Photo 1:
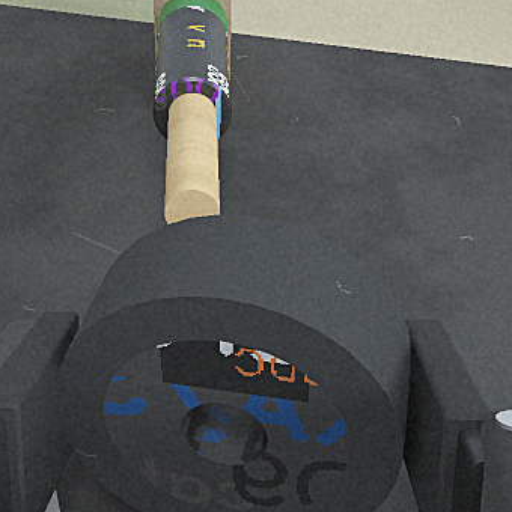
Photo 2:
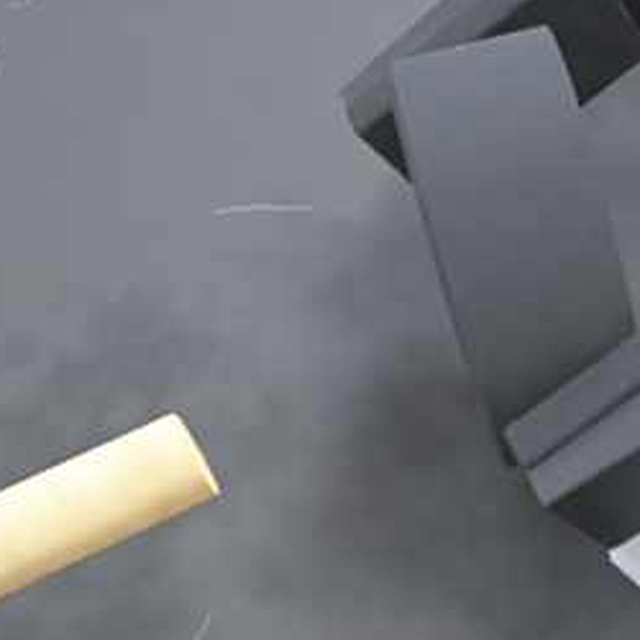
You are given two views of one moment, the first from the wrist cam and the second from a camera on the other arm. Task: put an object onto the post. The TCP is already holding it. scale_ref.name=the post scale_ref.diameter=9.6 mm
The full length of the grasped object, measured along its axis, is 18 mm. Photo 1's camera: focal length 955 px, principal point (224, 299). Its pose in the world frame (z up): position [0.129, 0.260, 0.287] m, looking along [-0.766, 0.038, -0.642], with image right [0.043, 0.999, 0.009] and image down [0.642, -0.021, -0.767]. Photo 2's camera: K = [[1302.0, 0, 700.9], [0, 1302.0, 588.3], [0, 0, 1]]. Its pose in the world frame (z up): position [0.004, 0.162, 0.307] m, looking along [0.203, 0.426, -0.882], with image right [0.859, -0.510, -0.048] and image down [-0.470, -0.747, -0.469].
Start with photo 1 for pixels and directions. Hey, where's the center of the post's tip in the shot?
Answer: (192, 213)

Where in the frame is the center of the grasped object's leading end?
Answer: (250, 344)

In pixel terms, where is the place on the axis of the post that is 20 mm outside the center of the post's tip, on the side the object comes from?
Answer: (192, 285)

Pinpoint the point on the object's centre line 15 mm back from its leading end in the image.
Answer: (228, 417)

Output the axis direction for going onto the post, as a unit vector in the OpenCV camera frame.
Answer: [-0.02, -0.64, 0.77]

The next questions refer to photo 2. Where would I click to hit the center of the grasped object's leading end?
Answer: (446, 275)

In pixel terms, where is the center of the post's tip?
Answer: (196, 454)

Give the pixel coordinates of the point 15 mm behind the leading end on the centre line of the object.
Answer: (571, 243)

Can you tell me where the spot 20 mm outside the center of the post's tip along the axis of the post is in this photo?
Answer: (365, 376)

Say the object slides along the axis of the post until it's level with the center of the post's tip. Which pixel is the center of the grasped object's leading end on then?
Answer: (171, 399)

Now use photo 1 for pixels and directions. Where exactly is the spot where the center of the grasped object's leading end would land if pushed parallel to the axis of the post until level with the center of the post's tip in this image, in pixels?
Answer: (241, 212)

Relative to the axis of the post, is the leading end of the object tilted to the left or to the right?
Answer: right

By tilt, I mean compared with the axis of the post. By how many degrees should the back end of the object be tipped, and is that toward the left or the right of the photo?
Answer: 14°, toward the right.

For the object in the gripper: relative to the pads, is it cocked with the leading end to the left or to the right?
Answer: right

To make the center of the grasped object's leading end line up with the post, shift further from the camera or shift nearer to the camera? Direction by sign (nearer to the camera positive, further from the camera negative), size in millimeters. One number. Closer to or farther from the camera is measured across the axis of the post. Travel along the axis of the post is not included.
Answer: 0.2

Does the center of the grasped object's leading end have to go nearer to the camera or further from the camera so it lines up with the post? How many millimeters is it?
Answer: nearer, 0.2 mm

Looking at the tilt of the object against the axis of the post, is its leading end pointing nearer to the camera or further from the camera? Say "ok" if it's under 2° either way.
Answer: ok

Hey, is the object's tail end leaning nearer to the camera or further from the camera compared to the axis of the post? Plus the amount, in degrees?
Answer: nearer, 1°

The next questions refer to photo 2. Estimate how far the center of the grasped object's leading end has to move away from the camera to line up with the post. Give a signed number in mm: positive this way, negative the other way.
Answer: -5.7

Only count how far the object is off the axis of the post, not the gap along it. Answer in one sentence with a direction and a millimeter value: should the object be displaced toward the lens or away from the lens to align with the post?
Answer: It should be displaced 5.7 mm toward the lens.

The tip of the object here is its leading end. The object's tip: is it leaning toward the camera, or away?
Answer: away

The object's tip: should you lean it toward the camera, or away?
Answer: toward
